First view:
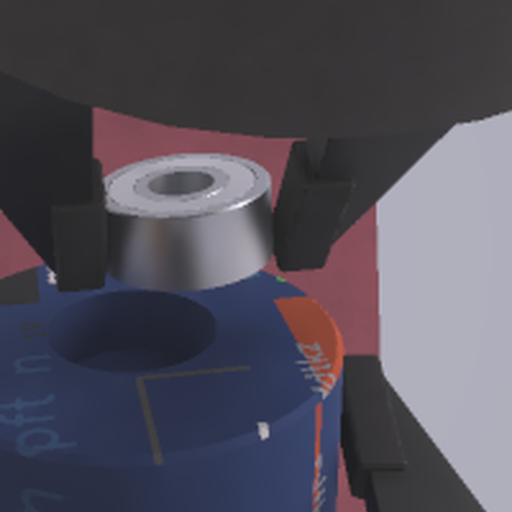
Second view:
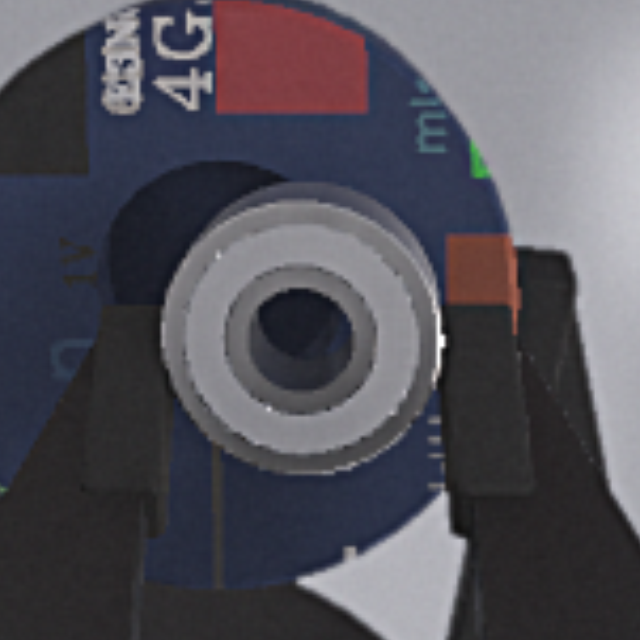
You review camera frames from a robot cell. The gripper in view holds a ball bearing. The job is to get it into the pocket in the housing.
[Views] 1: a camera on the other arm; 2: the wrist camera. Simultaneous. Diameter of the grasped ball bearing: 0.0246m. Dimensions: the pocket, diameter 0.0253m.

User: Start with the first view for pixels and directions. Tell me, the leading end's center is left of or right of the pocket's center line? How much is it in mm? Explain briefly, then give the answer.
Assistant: Leading end at [187, 252], pocket at [131, 328]
Gap along the axis ≈ 11.5 mm
Pushed straight in, it lands at [188, 322]
Its miss has a component of 57.8 px right
Scale that way ≈ 6.77 px/mm
Offset = 57.8 / 6.77 = 8.5 mm
So: 8.5 mm right
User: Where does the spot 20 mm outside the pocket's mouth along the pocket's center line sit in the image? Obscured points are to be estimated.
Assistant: [124, 202]
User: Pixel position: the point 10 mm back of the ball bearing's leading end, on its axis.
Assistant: [181, 187]
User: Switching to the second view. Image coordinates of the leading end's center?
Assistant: [307, 311]
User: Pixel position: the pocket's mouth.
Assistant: [221, 284]
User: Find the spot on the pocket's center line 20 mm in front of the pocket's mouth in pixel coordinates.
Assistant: [210, 334]
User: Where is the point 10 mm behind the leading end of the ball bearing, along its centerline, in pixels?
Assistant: [300, 338]
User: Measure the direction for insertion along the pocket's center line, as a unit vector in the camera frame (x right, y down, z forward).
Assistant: [0.05, -0.13, 0.99]
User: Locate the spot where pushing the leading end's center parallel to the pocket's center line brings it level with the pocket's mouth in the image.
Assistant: [306, 284]
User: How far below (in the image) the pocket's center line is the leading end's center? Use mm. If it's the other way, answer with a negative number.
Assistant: -0.1
